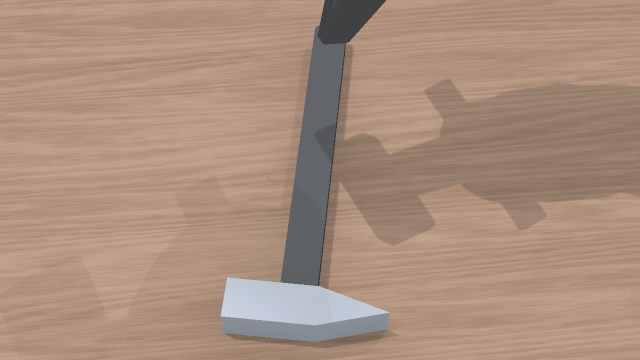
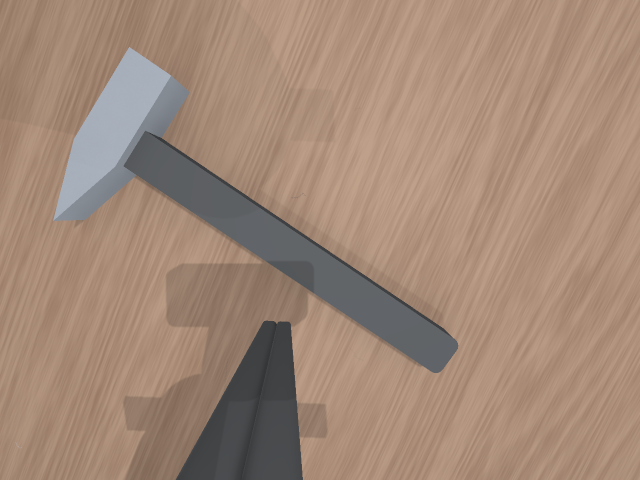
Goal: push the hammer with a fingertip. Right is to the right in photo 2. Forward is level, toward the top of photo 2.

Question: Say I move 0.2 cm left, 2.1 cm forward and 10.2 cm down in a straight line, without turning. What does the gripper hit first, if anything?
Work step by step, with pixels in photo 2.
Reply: Path of the gripper's tip: [278, 344] to [297, 234]
Height above the table: 10.7 cm to 0.5 cm
After 9.0 cm, a finger hits the hammer at [294, 255].
Answer: The hammer
